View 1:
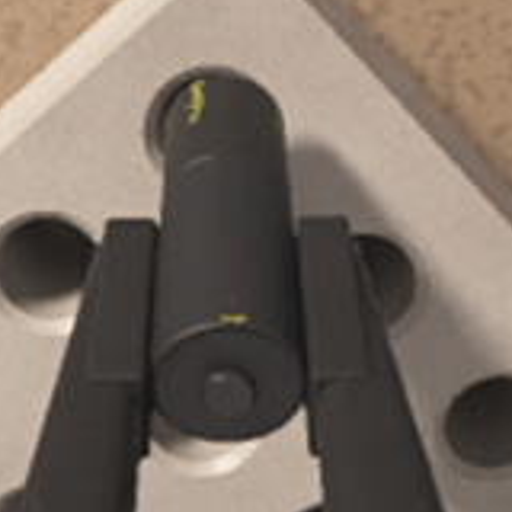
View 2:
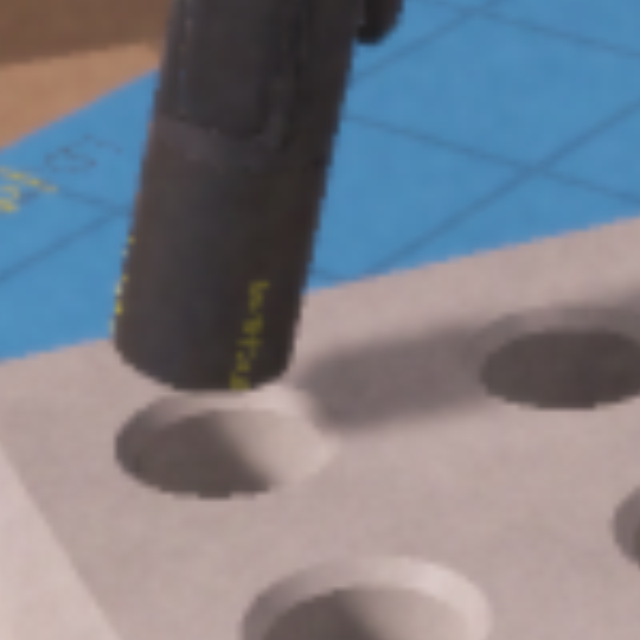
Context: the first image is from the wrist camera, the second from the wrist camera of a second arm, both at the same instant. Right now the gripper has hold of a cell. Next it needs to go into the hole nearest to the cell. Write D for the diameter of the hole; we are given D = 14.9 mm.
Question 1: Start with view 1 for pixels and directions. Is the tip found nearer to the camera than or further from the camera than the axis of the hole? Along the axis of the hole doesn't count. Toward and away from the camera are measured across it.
Nearer
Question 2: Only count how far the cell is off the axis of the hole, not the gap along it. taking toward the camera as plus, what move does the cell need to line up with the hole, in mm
-2.8 mm
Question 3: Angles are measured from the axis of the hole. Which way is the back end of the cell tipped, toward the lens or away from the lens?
Away from the lens
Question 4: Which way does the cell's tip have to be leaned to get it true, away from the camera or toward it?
Away
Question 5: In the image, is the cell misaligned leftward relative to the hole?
No
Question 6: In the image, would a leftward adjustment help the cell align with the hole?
Yes
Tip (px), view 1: (225,126)
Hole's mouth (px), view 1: (213,133)
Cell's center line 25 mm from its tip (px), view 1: (226,237)
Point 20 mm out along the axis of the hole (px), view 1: (210,181)
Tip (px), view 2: (201,346)
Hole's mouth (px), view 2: (229,438)
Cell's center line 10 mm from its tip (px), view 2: (222,235)
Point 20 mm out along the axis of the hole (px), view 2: (219,205)
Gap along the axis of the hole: 6.7 mm
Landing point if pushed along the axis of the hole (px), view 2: (204,423)
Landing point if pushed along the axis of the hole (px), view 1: (225,112)
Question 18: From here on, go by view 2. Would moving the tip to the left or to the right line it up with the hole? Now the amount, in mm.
Right, 1.9 mm
